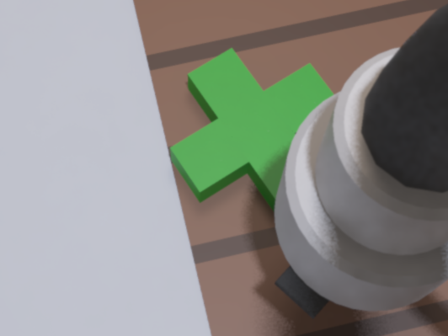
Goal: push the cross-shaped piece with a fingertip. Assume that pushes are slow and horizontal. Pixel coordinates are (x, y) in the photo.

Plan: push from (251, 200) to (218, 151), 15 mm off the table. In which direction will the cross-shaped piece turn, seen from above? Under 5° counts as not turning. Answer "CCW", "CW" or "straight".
CW
